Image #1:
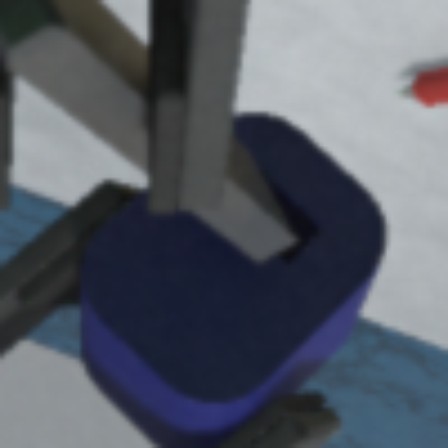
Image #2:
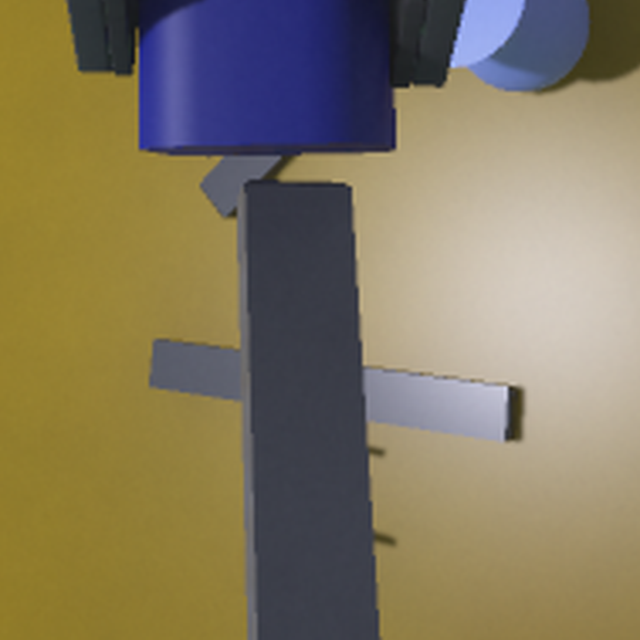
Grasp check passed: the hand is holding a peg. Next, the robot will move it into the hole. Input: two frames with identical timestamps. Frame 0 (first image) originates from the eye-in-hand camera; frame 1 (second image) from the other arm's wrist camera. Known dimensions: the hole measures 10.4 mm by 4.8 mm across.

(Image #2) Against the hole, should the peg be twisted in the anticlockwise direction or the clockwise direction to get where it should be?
anticlockwise
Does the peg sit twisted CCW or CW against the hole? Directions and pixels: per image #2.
It sits twisted 19.0° CW.
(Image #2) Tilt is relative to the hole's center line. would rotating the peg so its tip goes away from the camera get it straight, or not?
no
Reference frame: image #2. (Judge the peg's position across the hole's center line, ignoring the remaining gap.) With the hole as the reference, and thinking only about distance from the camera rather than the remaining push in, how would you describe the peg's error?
Closer to the camera than the target
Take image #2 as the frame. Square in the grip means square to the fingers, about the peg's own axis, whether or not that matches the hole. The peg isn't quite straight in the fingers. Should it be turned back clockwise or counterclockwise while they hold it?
It should be turned back clockwise, 27.6 degrees.
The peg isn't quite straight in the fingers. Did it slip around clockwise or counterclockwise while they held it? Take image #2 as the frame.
It slipped around counterclockwise, 27.6 degrees.
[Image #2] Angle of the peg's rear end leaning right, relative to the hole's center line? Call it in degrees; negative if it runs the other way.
1.4
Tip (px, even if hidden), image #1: [254, 207]
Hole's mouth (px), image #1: [265, 207]
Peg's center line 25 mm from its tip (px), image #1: [199, 156]
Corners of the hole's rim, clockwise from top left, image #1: [208, 187], [243, 154], [323, 228], [288, 262]
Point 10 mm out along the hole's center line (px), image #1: [275, 169]
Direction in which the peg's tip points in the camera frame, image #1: [0.24, 0.24, 0.94]
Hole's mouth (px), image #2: [293, 152]
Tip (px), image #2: [293, 186]
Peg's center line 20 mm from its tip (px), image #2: [303, 414]
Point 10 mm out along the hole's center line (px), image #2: [295, 264]
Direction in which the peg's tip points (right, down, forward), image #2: [-0.04, -0.88, 0.47]
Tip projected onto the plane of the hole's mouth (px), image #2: [292, 151]
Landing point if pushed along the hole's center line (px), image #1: [252, 218]
